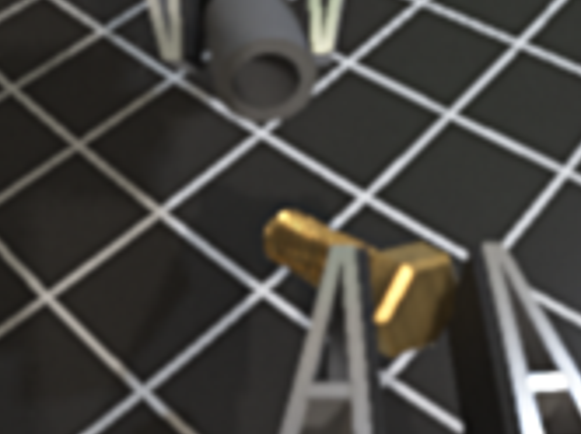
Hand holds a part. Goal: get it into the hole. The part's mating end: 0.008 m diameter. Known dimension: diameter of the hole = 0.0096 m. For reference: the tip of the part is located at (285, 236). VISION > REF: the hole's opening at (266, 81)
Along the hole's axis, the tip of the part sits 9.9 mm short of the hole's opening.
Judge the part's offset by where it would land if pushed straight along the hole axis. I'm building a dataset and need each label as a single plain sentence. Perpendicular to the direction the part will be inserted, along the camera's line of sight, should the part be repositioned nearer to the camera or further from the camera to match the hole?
It should be repositioned nearer to the camera.
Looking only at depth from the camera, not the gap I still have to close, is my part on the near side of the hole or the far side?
It's on the far side.
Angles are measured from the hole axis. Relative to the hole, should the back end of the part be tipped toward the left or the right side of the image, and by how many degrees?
Toward the left side, 29 degrees
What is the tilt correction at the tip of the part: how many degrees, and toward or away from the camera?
13° toward the camera
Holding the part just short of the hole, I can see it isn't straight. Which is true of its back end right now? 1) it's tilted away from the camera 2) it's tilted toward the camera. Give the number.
2
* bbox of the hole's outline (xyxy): [232, 52, 300, 109]
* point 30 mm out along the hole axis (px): (311, 228)
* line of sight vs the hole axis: 35°
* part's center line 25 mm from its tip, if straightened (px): (321, 371)
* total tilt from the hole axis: 32°
